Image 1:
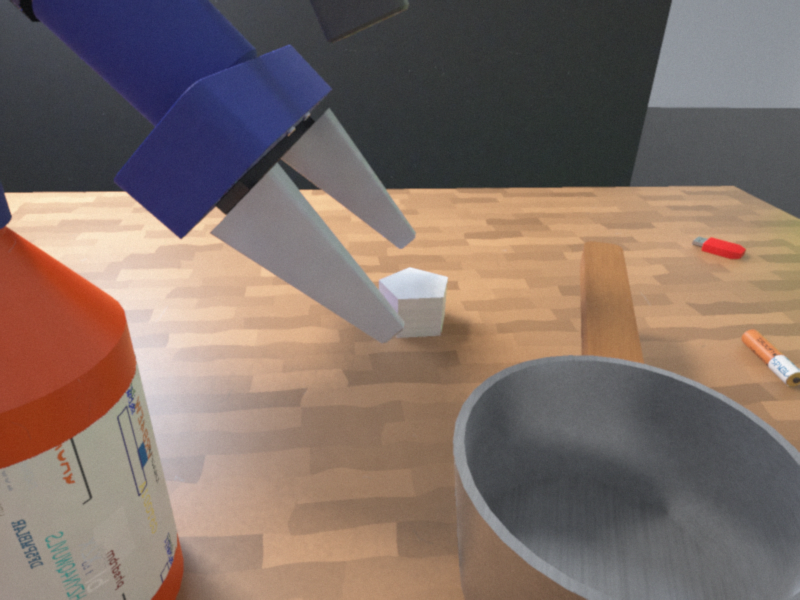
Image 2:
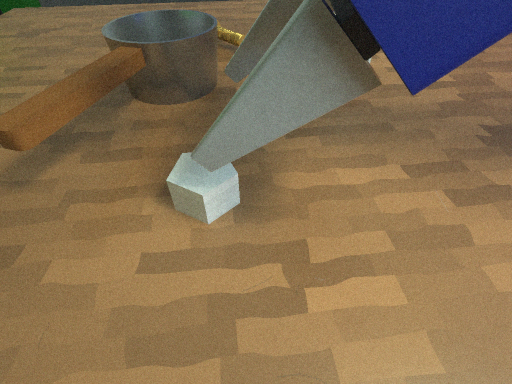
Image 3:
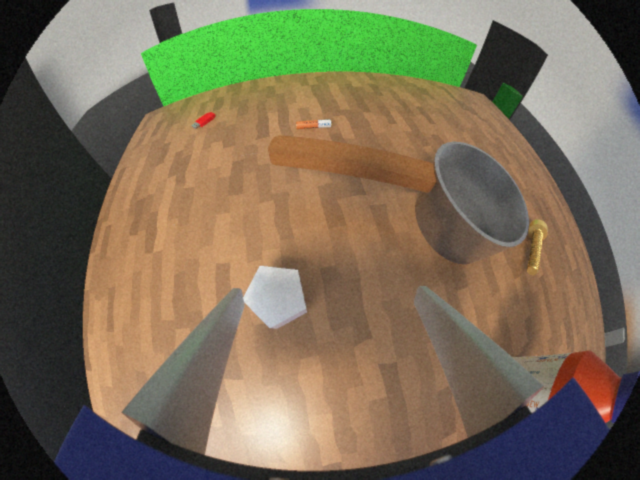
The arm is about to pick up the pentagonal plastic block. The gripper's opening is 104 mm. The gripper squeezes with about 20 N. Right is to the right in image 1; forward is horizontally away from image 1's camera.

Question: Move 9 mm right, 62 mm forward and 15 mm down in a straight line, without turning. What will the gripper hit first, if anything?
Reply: Nothing
